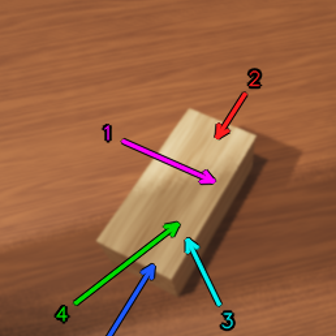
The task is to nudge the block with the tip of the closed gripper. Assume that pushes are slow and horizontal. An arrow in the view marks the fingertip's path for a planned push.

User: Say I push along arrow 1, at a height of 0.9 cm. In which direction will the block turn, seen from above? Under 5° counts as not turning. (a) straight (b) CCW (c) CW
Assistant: c
